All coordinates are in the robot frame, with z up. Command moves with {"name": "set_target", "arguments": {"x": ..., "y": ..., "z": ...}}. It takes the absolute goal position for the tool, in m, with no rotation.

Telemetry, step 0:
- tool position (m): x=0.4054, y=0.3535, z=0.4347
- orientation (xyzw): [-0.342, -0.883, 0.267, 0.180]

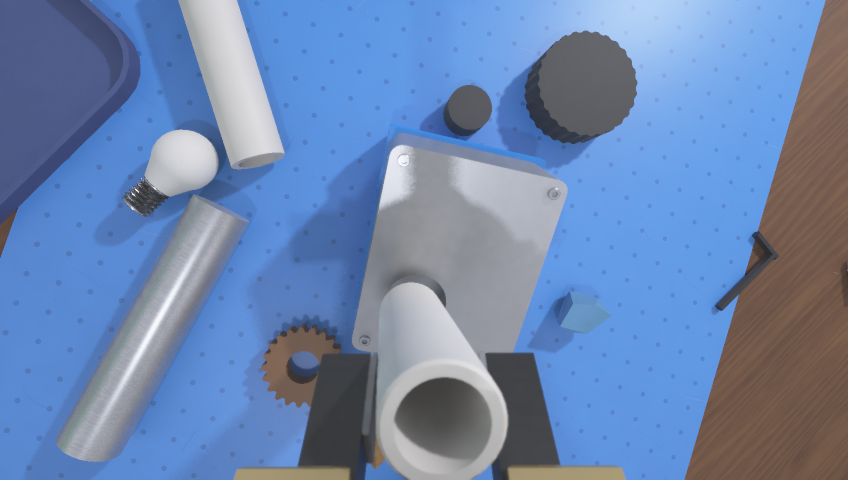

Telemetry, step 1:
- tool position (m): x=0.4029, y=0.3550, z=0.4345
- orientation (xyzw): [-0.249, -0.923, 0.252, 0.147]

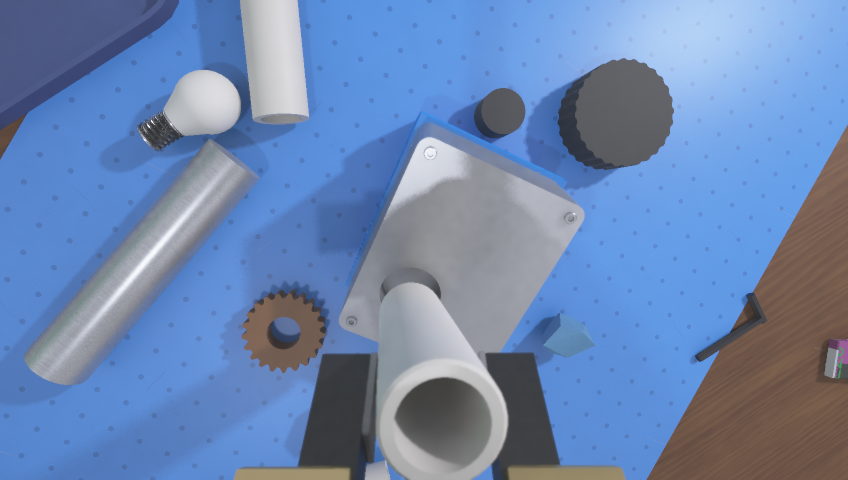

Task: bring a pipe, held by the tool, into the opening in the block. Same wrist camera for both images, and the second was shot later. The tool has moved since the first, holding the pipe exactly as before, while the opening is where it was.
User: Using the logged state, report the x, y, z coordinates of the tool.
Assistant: x=0.4029, y=0.3550, z=0.4345

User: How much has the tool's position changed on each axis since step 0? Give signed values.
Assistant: x=-0.0025, y=0.0015, z=-0.0002
